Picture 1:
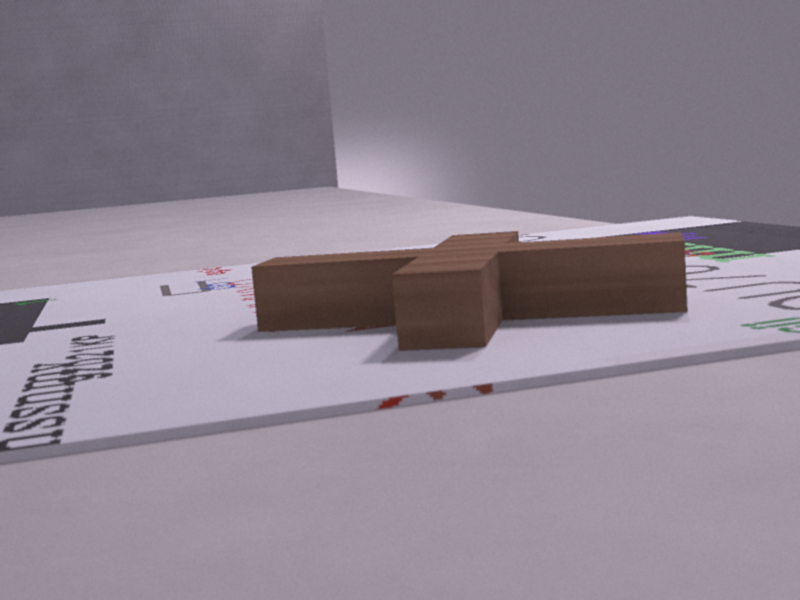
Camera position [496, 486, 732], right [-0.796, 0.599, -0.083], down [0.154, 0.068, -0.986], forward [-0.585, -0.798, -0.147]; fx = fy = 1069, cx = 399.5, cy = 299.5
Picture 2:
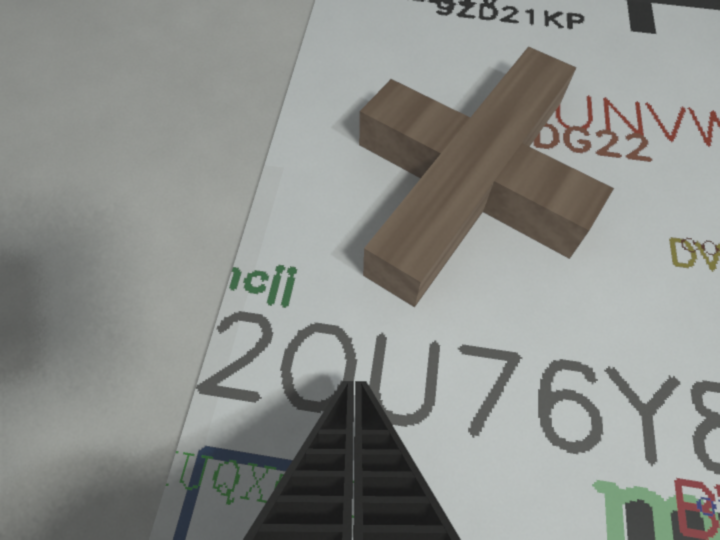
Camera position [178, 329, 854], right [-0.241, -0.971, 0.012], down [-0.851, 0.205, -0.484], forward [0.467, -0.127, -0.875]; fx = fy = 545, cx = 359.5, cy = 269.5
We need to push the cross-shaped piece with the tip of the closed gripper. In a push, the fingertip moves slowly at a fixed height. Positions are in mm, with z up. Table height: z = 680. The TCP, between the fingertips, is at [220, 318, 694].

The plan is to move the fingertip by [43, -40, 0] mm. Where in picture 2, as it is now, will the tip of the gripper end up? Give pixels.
[439, 255]

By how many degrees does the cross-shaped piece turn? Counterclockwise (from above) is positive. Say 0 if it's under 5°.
0

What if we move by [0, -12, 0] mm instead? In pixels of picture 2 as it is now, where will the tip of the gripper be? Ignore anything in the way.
[391, 394]

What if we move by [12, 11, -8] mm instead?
[312, 382]
